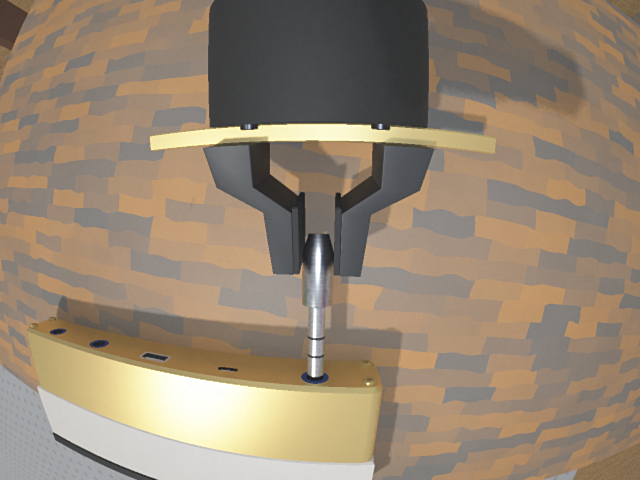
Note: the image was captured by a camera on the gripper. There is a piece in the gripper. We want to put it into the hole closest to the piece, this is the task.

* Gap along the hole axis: 1 mm
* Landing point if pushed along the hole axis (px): [315, 377]
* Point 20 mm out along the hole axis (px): [316, 331]
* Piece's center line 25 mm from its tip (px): [316, 316]
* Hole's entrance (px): [314, 377]
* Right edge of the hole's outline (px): [323, 377]
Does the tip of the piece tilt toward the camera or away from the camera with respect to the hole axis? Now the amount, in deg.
0°
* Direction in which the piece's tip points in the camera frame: [-0.02, 1.00, 0.06]
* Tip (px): [315, 375]
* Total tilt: 0°
